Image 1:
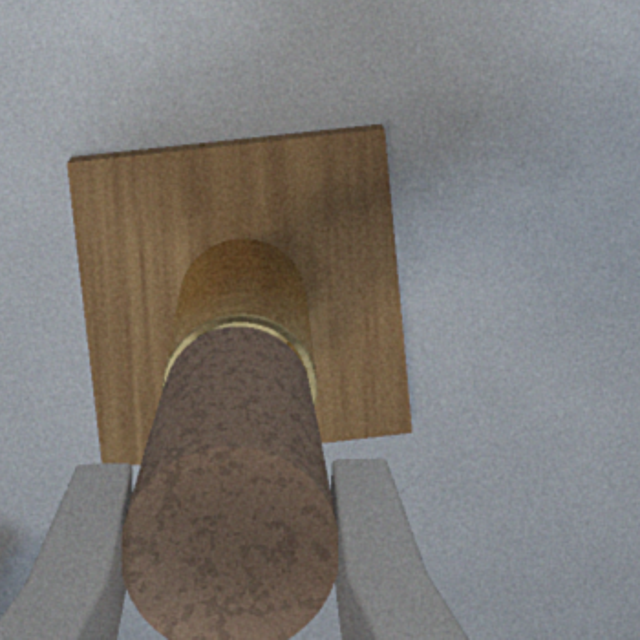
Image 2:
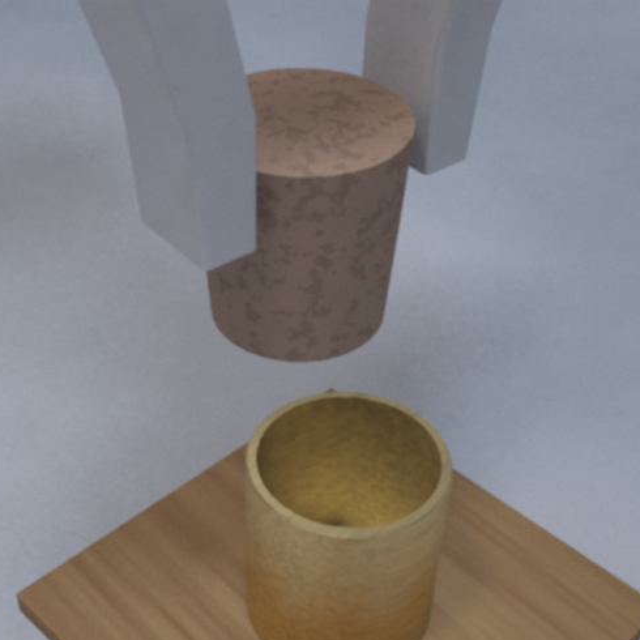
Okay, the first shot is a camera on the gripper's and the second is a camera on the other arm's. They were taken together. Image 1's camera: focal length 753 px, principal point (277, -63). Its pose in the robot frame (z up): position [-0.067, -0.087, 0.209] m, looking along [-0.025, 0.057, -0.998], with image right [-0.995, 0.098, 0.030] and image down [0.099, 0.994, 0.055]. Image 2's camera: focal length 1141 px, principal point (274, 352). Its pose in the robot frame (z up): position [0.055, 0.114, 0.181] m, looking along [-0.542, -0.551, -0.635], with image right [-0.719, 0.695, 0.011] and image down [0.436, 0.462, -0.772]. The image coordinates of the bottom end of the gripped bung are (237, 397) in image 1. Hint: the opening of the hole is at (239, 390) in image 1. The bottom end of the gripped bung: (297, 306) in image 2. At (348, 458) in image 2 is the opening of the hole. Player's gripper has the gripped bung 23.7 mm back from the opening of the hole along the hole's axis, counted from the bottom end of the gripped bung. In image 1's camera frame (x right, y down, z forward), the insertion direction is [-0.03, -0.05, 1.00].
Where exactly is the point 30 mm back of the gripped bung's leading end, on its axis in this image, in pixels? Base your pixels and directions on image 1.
(231, 526)
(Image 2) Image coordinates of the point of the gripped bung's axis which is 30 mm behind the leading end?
(301, 145)
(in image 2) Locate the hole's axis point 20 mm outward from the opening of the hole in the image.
(355, 368)
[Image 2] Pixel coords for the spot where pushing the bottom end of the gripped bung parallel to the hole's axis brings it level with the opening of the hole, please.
(294, 412)
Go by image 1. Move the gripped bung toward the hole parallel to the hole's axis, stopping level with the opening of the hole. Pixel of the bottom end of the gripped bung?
(239, 327)
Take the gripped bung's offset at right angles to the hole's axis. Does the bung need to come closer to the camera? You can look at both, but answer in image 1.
No.
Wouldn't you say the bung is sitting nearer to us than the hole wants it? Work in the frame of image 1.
Yes
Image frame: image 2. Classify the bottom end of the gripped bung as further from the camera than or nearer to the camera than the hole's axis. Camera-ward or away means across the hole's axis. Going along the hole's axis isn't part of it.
Further
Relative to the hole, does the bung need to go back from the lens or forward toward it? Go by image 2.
Forward toward the lens, 11 mm.
